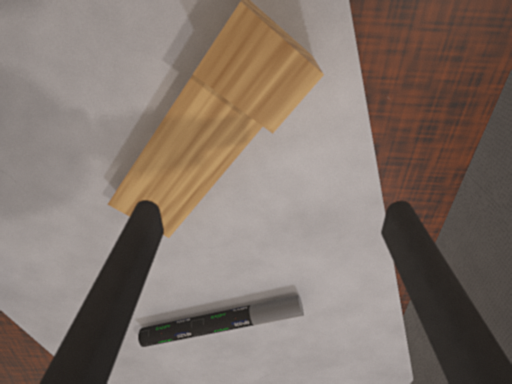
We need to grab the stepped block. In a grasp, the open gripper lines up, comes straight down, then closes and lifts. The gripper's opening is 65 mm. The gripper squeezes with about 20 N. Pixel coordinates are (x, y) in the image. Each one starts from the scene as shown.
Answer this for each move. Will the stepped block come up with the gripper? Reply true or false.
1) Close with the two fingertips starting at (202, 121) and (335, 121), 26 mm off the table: false
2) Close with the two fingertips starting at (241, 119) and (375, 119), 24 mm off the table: false
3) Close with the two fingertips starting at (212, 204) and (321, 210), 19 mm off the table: false
